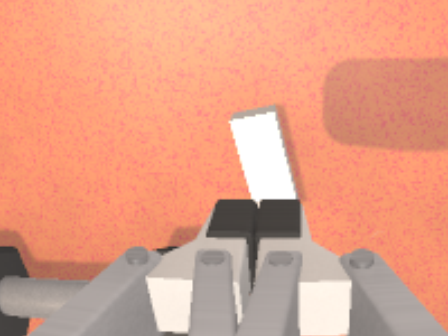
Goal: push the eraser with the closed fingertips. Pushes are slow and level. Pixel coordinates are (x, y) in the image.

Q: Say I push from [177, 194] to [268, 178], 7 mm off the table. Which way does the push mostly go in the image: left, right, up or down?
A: right

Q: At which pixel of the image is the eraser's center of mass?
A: [266, 162]

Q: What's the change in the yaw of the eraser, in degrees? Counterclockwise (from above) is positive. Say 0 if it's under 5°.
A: 35
